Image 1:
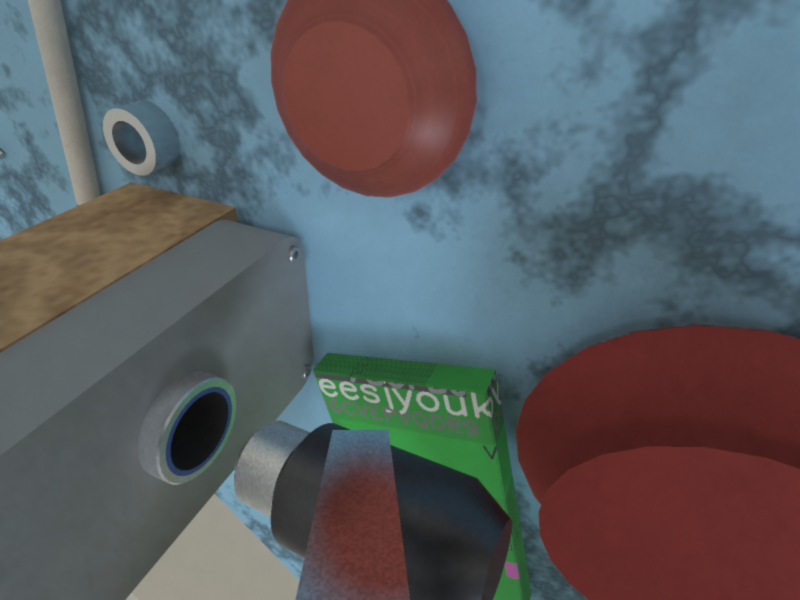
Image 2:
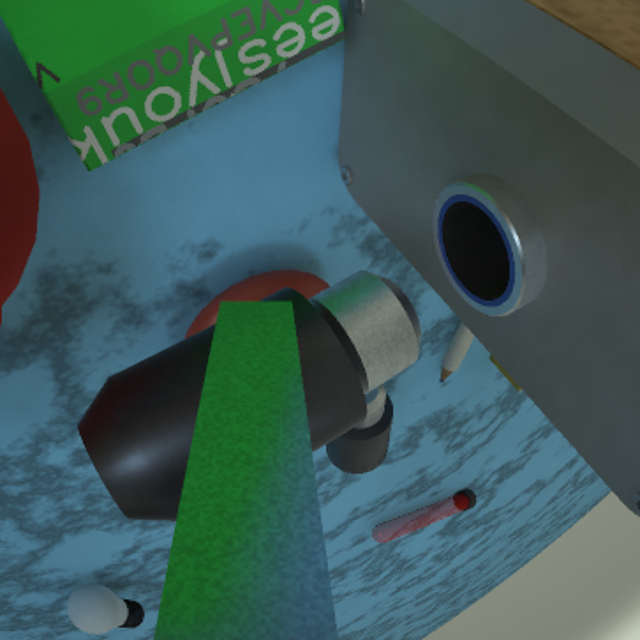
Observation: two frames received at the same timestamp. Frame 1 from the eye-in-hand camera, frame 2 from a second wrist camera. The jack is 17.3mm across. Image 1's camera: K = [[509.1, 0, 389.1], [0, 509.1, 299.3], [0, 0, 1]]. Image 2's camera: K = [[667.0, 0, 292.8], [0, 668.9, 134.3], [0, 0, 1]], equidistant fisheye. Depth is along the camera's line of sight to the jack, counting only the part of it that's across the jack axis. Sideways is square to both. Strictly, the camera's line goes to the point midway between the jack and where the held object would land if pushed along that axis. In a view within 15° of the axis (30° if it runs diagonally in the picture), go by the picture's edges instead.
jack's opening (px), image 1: [201, 430]
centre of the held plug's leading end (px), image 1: [256, 457]
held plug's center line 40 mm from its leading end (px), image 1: [441, 542]
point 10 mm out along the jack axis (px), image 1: [238, 447]
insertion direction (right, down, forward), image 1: [-0.91, -0.26, 0.33]
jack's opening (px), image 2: [474, 251]
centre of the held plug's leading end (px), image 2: [397, 310]
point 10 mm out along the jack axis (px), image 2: [425, 273]
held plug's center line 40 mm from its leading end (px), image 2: [162, 442]
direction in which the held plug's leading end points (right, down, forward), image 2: [0.84, -0.38, 0.37]
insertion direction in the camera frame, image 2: [0.89, -0.26, 0.38]
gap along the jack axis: 16.5 mm
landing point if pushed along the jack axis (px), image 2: [479, 272]
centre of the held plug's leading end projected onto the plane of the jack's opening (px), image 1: [191, 429]
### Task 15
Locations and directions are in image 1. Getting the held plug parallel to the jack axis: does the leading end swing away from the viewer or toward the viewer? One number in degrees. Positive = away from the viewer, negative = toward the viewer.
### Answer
-8
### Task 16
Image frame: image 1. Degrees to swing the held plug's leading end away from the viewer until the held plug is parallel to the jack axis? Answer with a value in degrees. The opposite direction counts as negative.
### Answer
-8
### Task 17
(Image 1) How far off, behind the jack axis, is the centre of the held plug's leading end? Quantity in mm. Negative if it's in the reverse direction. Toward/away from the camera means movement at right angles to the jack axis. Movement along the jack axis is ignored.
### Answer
-3.6
